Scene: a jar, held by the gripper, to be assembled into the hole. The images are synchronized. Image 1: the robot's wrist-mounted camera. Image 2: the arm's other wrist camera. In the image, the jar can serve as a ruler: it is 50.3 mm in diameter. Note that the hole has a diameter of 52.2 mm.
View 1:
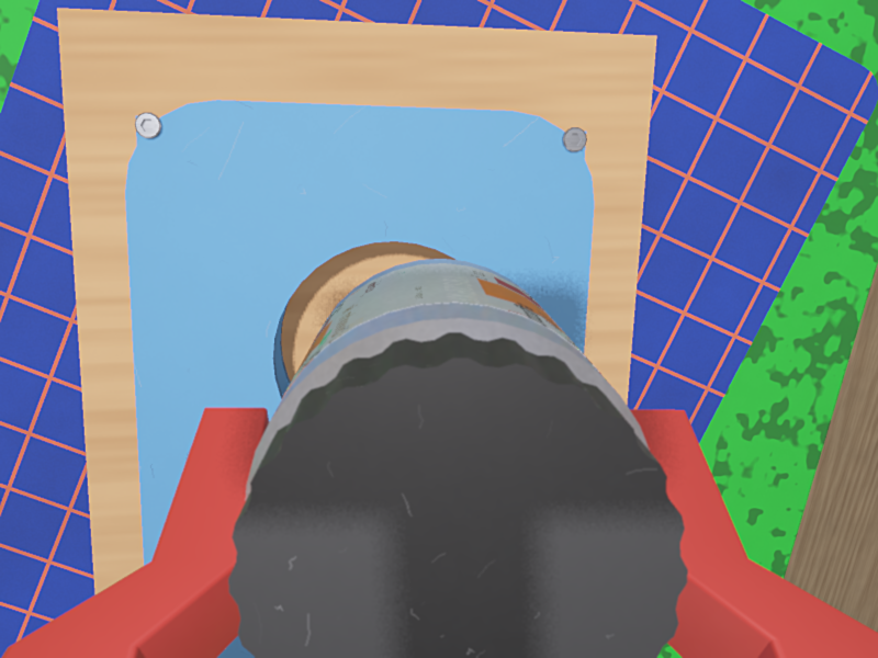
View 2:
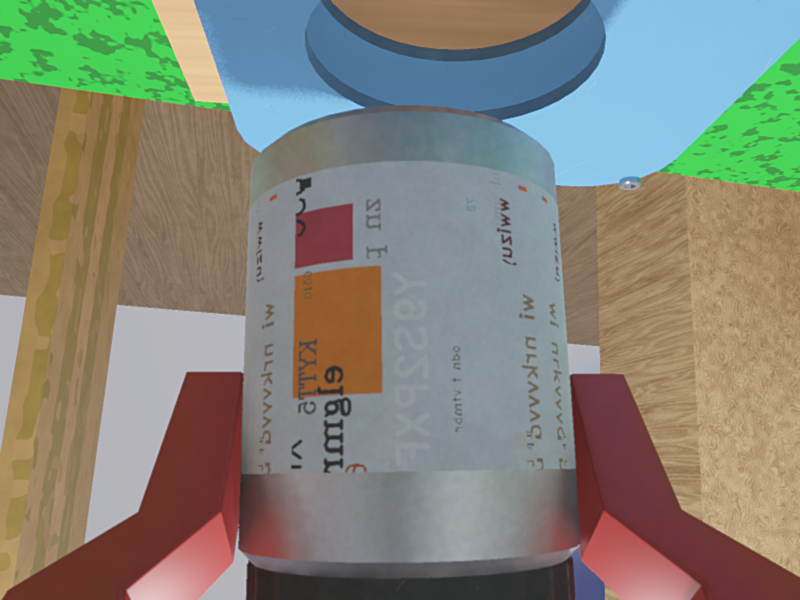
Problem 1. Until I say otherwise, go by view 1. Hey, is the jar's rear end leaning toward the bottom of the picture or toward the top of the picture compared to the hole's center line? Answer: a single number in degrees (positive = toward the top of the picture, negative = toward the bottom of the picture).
0

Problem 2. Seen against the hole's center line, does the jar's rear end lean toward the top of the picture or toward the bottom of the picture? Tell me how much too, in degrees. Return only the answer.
0°

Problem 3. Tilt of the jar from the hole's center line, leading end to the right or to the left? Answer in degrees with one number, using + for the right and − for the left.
3

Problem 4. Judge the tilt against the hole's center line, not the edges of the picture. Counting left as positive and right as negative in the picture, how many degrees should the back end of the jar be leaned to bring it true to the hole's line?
-3°

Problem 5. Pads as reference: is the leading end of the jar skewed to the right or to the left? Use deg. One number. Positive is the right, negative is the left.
1
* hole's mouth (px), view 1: (392, 359)
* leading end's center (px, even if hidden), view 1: (437, 386)
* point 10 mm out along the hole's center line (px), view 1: (394, 370)
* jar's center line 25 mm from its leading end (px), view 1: (442, 428)
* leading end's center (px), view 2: (402, 172)
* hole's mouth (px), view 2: (452, 55)
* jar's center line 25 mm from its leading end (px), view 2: (405, 316)
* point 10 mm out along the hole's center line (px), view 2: (451, 107)
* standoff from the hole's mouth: 22.5 mm
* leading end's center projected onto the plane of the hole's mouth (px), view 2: (407, 53)
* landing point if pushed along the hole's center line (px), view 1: (428, 358)

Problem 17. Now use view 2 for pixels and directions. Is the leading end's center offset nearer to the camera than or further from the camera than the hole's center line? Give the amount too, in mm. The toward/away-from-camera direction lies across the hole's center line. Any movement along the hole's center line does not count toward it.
0.4 mm nearer
